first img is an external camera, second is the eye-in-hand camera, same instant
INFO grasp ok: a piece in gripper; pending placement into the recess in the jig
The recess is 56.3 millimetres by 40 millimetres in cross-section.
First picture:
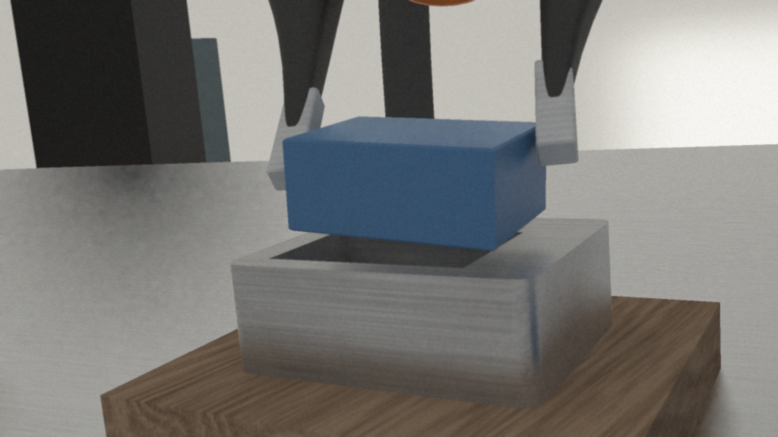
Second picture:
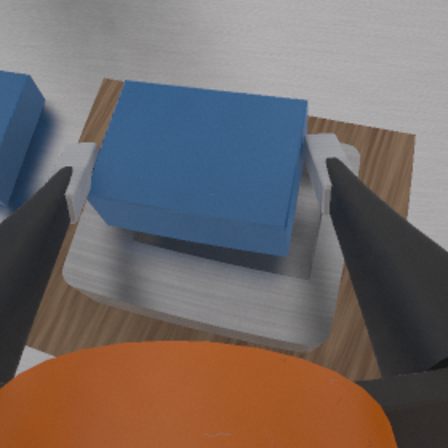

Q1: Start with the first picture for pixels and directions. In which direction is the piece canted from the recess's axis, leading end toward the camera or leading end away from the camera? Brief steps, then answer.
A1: If it were straight, the piece would be seen about 79° from end-on
It's seen about 75° from end-on
Its top leans 79 - 75 = 4° toward the camera, so its leading end points away from the camera
Final answer: Away
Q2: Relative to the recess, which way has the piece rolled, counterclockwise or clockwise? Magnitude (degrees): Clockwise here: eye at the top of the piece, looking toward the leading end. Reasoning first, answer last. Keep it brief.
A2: Across its leading end, its midline runs from (329,212) to (520,229)
Matched to the recess, that would run from (331,211) to (518,230)
So it's rolled about 2° counterclockwise
Final answer: Counterclockwise, 2°
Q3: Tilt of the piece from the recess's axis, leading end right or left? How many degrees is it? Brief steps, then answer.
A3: Leading end at (419,220)
20 mm back along its center line: (417,144)
If it were straight, that would be at (413,144)
The difference has a component of 3.4 px right
At about 3.93 px/mm, that's 3.4 / 3.93 = 0.9 mm
Its top leans asin(0.9 / 20) = 3° that way, so its leading end points left
Final answer: Left, 3°
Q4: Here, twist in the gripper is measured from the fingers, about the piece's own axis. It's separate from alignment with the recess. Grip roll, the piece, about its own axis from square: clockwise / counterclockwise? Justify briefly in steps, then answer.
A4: Across its leading end, its midline runs from (329,212) to (520,229)
Square in the fingers, that would run from (319,219) to (525,222)
So it's rolled about 14° clockwise
Final answer: Clockwise
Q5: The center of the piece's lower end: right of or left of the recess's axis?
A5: Right
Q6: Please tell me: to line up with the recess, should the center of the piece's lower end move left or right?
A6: Left
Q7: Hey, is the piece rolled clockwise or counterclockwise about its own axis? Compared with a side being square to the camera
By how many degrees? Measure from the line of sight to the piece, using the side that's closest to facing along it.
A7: Clockwise, 25°
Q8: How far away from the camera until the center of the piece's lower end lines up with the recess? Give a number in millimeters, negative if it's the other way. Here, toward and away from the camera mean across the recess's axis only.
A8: 5.5
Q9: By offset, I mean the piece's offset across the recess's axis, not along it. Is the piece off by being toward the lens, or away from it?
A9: Toward the lens, 5.5 mm.
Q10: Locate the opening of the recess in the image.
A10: (397,245)
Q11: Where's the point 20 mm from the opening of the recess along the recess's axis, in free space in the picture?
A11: (391,171)
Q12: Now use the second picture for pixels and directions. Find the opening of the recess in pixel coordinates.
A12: (234,202)
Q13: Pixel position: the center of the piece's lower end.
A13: (209,183)
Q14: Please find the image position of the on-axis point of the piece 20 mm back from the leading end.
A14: (199,153)
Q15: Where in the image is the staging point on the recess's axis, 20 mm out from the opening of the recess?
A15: (231,178)
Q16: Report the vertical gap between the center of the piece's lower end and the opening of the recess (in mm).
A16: 7.2 mm
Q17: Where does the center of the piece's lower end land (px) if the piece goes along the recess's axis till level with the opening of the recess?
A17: (210,191)
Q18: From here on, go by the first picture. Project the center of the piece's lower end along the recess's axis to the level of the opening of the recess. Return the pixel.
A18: (421,247)
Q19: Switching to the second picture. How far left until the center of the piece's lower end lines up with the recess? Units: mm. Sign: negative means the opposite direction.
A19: -6.8
